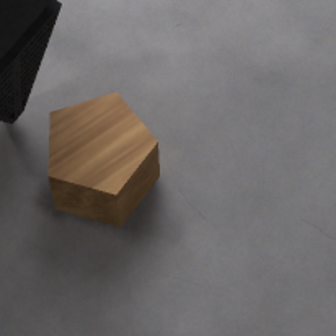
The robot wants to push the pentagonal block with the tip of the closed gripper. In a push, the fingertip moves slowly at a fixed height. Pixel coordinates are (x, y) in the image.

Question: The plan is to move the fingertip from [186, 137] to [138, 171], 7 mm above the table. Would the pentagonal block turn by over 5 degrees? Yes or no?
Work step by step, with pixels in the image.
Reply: In the image, it goes mostly left.
The center of mass is at [100, 160]. Projected to the push's height, it's at [102, 172].
The push's line passes below the center of mass.
Pushing left, below the center of mass, turns it clockwise.
Answer: Yes
